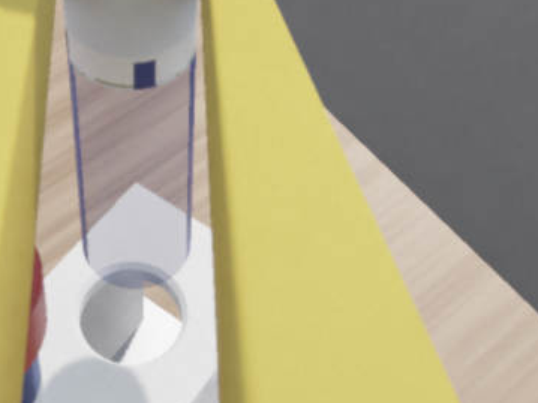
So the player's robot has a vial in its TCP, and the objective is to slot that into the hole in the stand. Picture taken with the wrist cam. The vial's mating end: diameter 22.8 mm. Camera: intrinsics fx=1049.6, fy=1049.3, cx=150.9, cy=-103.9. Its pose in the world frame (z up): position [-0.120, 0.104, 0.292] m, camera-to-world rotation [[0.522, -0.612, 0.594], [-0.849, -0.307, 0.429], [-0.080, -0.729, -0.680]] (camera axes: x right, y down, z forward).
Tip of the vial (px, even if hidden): (136, 242)
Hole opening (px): (130, 311)
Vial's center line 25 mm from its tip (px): (134, 165)
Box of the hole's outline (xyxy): [78, 266, 182, 361]
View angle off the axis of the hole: 31°
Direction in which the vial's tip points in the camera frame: [0.01, 0.80, 0.60]
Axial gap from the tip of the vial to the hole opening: 28.2 mm
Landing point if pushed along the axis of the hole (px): (137, 318)
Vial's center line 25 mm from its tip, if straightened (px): (135, 165)
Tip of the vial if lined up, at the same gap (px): (128, 236)
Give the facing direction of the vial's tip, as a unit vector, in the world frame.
[-0.13, 0.01, -0.99]
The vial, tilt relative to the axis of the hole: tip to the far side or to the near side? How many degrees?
0°
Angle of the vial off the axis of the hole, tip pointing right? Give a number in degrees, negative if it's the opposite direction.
0
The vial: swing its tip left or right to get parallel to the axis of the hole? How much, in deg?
0°
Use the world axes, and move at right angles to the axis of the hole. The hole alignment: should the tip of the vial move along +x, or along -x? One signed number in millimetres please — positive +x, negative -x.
0.4
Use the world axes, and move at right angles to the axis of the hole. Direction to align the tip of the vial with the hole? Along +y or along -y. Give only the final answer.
+y
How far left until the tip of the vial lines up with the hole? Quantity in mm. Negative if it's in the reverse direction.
1.7
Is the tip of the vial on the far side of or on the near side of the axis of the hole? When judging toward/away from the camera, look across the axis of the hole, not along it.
Near side
